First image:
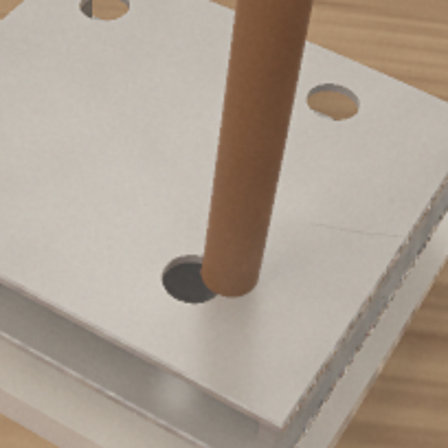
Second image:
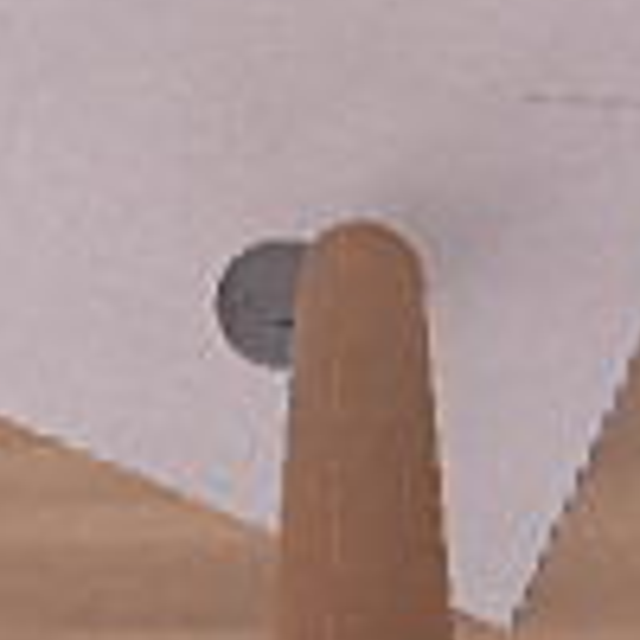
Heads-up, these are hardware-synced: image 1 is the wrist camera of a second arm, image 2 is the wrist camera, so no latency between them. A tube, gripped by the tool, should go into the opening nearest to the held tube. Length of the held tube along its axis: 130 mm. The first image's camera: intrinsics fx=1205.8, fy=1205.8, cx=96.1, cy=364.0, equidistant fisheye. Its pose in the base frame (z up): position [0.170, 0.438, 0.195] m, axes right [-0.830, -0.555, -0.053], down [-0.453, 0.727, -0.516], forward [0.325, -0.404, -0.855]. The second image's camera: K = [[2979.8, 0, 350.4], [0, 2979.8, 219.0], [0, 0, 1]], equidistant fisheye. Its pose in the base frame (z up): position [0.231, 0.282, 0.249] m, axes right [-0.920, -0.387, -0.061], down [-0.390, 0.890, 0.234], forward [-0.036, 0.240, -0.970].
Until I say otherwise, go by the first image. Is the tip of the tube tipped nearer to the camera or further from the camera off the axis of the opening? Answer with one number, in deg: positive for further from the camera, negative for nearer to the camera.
4
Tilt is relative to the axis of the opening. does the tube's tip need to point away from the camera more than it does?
no
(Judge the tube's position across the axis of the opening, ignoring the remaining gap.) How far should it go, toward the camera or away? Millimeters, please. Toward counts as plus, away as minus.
+1.5 mm
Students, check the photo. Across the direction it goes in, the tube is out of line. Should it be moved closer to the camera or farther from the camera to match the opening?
Closer
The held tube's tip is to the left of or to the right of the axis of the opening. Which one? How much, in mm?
right, 5.8 mm
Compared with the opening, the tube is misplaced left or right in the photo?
Right
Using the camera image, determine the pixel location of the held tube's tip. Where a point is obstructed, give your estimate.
(230, 273)
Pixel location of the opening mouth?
(192, 278)
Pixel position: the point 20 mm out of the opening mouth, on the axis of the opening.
(199, 193)
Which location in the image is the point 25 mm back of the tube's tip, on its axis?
(247, 172)
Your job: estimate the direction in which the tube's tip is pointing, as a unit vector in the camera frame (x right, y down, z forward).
[-0.01, 0.51, 0.86]
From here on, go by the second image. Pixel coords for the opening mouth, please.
(282, 305)
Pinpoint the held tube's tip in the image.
(360, 282)
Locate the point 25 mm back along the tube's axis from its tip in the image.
(361, 379)
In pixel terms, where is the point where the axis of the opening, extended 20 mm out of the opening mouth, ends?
(266, 363)
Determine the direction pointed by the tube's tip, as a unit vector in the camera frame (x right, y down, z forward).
[0.00, -0.23, 0.97]
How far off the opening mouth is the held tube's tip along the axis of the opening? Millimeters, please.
0.5 mm
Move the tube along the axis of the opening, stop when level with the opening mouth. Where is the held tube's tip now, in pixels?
(360, 281)
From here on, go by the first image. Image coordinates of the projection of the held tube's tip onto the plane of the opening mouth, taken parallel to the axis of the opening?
(229, 275)
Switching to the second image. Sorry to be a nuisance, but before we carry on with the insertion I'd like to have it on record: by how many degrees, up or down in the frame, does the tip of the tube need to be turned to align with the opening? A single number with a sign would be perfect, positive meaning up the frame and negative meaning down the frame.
-4°
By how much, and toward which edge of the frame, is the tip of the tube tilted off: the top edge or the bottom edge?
4° toward the top edge
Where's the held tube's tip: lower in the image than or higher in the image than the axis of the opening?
higher
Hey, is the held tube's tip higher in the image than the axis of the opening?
yes
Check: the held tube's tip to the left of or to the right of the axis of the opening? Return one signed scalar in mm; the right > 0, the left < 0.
5.7
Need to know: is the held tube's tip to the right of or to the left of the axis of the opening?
right
